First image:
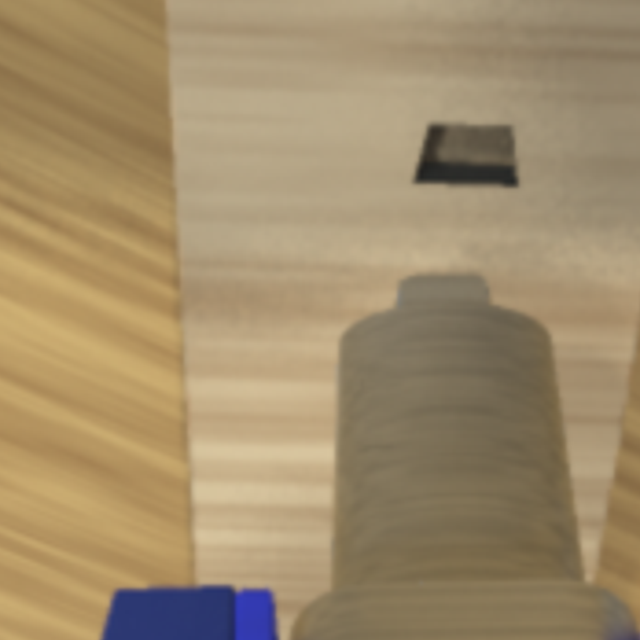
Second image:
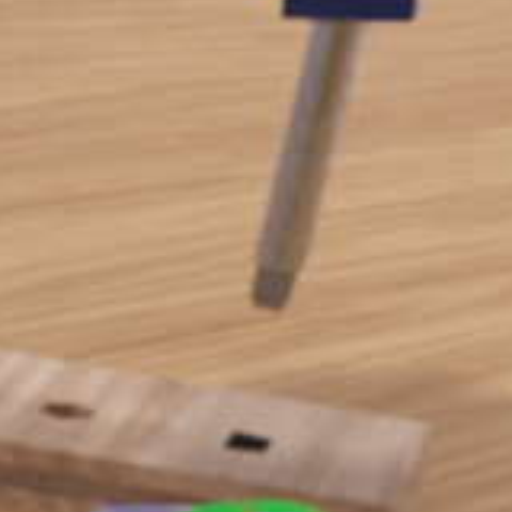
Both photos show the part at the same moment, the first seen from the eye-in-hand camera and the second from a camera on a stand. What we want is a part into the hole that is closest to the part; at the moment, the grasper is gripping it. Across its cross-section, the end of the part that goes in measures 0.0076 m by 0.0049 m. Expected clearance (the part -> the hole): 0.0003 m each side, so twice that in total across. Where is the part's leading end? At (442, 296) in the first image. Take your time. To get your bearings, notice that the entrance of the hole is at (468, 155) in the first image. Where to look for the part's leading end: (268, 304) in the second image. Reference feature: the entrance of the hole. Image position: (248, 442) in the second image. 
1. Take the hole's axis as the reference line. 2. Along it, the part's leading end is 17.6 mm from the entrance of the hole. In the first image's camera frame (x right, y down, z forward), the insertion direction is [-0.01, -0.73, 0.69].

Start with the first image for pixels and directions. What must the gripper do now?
Tilt the part's back end 7° farther from the camera, pivoting on its tip. Turn it 4° clockwise, as seen from its back end. Shift the part 2.4 mm right. Then guide it straight in.
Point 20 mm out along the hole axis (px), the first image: (478, 317)
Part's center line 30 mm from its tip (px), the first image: (457, 567)
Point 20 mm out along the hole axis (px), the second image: (269, 290)
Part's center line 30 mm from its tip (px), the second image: (328, 73)
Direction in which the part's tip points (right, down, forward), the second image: [-0.21, 0.90, 0.38]
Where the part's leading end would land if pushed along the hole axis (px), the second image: (250, 437)
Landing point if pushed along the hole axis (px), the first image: (436, 155)
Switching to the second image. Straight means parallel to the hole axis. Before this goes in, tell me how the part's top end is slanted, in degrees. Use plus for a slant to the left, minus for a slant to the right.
-7°
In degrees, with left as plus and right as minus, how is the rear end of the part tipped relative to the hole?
-7°
